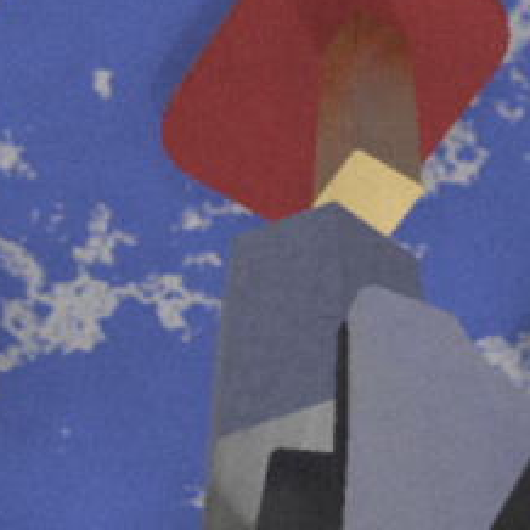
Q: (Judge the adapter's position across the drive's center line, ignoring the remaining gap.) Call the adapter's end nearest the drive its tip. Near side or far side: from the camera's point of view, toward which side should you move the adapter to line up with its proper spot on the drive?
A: Far side
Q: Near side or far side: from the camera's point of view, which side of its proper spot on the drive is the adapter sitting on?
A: Near side
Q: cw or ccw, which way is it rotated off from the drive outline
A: ccw
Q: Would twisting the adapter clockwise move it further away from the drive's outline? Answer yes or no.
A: No
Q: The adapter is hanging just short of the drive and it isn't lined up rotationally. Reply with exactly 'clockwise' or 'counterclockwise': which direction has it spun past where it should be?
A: counterclockwise
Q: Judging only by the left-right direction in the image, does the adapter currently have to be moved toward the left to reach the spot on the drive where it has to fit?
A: No
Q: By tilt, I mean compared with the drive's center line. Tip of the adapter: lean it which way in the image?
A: Right
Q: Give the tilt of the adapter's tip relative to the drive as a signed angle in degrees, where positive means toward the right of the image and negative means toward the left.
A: -2.8°
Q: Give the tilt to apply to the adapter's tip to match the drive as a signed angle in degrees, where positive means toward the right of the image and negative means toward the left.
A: +2.8°
